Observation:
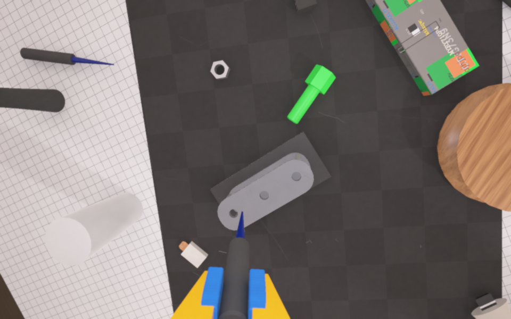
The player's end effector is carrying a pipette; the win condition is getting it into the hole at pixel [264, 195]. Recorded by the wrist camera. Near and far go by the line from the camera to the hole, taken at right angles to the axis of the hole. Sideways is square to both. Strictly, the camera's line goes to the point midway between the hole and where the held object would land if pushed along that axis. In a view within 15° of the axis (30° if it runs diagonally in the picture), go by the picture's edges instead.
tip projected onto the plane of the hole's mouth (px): (251, 195)

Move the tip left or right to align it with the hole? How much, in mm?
right, 10 mm

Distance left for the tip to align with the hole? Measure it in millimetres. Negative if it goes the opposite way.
-10
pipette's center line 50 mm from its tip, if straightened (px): (227, 240)
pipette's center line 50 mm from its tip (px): (238, 250)

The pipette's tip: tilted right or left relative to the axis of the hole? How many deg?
left, 9 degrees
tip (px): (242, 212)

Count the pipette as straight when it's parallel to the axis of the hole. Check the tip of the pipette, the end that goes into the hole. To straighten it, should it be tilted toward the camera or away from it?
Away from it

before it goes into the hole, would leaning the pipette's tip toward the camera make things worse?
yes

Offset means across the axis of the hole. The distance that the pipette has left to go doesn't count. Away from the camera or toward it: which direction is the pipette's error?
Away from the camera.

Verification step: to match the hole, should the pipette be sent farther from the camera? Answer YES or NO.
NO
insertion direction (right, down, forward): [0.12, -0.14, 0.98]
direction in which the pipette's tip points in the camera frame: [-0.01, -0.25, 0.97]
